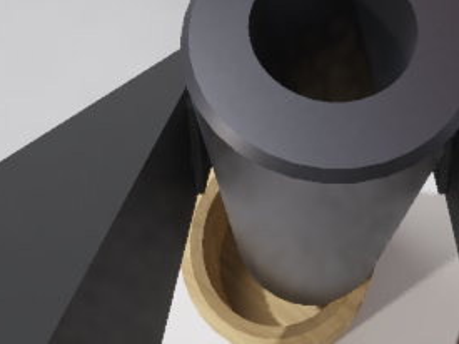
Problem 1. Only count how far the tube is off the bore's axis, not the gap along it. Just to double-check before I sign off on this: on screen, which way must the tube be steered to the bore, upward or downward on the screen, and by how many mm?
Downward, 2 mm
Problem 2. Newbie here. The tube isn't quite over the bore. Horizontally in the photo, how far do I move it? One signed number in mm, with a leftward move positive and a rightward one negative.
+6 mm
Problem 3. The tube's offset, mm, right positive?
6 mm
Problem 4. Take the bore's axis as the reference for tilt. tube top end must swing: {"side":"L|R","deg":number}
{"side":"L","deg":3}
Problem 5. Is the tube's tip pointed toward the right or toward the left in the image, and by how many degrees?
Toward the left, 3°
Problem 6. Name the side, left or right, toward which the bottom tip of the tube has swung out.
left
